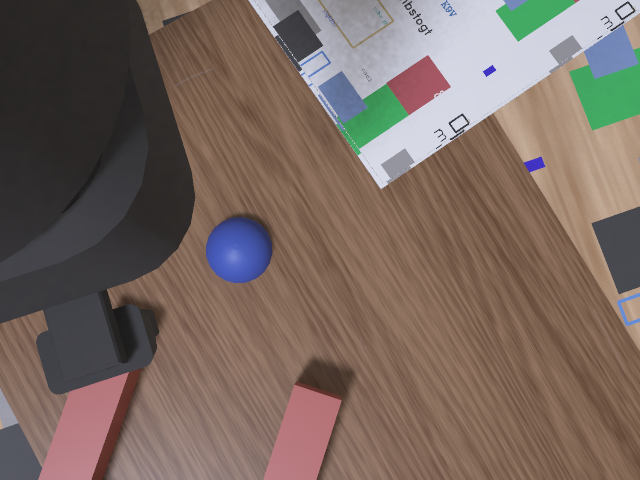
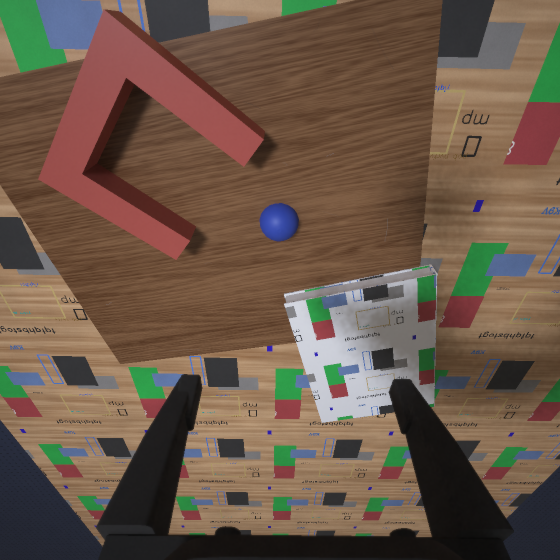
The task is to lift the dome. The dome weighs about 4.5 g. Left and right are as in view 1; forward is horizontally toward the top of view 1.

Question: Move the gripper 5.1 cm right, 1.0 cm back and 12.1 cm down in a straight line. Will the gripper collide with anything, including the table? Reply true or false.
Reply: false
